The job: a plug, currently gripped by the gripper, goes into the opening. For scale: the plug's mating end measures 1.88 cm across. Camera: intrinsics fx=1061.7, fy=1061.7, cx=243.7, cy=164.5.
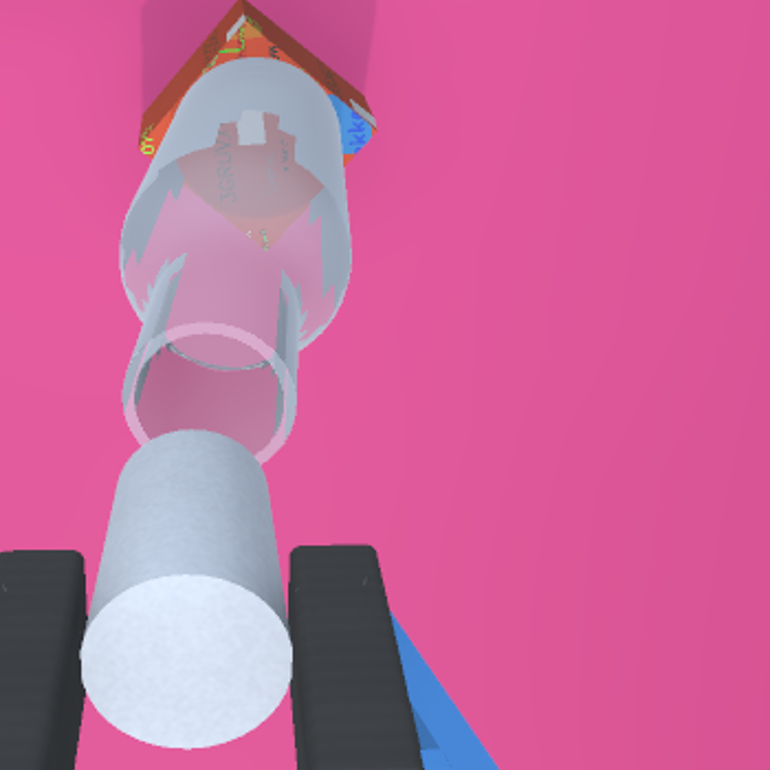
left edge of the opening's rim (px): (135, 388)
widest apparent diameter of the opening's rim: 150 px
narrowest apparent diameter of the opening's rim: 132 px
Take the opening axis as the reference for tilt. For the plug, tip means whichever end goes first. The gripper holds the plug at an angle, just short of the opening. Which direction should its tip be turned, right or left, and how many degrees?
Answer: Right, 5 degrees
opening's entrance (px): (208, 401)
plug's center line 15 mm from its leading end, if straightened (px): (176, 582)
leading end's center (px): (192, 496)
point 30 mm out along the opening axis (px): (181, 551)
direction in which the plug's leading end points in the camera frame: [-0.03, -0.30, 0.95]
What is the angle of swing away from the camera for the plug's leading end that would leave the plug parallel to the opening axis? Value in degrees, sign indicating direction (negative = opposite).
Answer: -1
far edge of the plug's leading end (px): (181, 560)
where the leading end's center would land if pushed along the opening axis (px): (204, 429)
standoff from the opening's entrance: 15 mm
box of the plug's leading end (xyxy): [116, 429, 268, 560]
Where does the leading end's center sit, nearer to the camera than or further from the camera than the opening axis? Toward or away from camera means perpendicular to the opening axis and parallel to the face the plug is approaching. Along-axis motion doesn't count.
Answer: further
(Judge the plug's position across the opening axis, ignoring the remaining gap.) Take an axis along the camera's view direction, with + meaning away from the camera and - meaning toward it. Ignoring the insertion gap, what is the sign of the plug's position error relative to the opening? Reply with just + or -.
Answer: +
